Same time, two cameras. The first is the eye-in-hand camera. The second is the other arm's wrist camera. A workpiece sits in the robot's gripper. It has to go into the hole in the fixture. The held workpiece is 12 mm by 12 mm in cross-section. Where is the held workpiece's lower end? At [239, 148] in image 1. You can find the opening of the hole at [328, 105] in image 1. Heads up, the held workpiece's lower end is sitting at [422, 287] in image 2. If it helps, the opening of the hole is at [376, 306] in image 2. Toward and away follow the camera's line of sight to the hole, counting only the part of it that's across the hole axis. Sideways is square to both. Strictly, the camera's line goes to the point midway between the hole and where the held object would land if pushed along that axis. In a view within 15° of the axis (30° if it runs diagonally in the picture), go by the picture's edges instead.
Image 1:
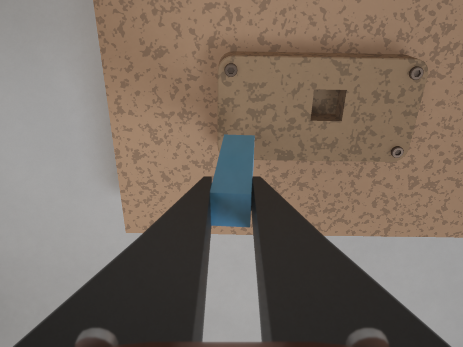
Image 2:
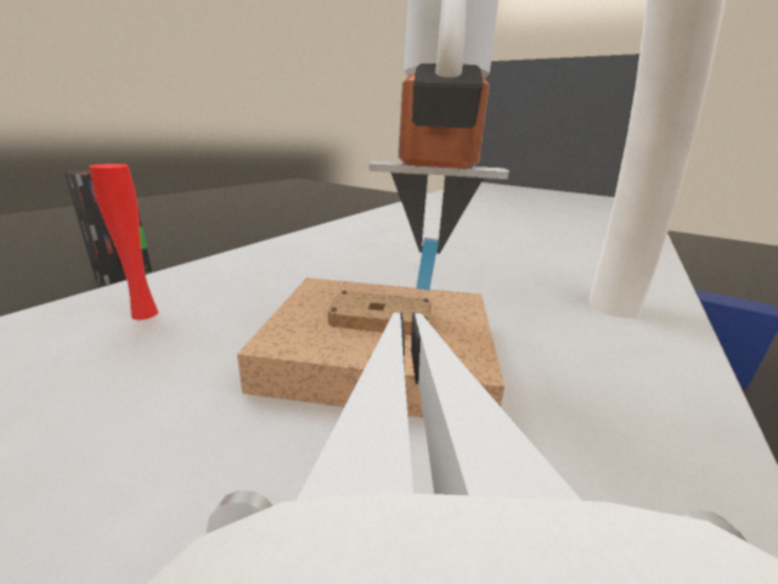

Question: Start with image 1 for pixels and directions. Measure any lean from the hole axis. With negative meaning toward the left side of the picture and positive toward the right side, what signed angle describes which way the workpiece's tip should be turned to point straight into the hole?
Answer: -5°

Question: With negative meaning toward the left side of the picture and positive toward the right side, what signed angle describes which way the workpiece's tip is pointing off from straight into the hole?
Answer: +5°

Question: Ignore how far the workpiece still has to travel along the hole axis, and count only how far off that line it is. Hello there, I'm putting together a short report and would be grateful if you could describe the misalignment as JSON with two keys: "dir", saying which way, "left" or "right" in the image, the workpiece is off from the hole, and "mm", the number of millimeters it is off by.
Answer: {"dir": "left", "mm": 40.0}
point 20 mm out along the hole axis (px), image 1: [341, 120]
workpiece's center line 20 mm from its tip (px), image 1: [235, 173]
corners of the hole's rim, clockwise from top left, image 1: [314, 89], [346, 89], [341, 121], [310, 120]
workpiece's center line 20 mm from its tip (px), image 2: [426, 265]
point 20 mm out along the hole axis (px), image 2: [377, 285]
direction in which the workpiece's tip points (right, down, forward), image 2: [-0.13, 0.93, 0.34]
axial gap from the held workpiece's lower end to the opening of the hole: 16.2 mm
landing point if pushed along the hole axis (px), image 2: [421, 304]
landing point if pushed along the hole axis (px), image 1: [238, 134]

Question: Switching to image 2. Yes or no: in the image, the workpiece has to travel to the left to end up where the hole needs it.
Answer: Yes

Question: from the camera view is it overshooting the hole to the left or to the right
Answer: to the right
